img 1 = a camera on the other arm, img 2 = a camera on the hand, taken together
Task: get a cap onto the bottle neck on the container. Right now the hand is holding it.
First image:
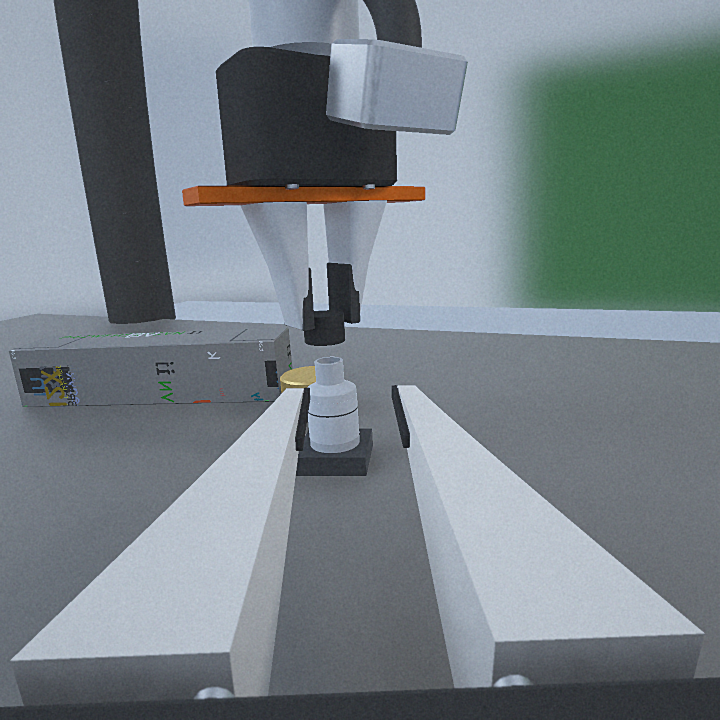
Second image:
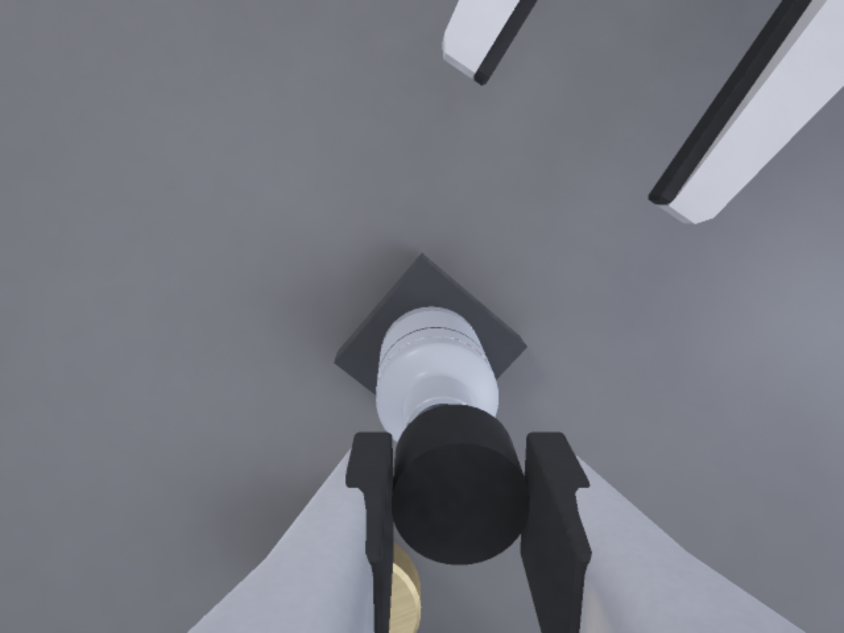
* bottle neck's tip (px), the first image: (328, 360)
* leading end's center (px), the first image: (324, 341)
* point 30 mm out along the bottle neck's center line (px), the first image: (323, 291)
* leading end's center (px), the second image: (454, 458)
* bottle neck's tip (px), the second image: (442, 432)
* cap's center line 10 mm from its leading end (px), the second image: (459, 496)
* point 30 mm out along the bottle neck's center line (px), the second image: (461, 555)
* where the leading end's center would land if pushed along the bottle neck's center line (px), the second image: (449, 431)
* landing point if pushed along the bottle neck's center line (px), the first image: (326, 360)
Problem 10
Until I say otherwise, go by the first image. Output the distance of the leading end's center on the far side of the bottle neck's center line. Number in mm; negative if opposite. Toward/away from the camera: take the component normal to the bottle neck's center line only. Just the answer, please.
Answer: -0.7
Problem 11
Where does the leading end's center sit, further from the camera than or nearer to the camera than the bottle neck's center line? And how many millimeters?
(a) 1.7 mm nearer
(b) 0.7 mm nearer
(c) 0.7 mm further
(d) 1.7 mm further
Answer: b
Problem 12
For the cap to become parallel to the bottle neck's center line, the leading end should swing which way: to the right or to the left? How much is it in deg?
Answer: 1° right
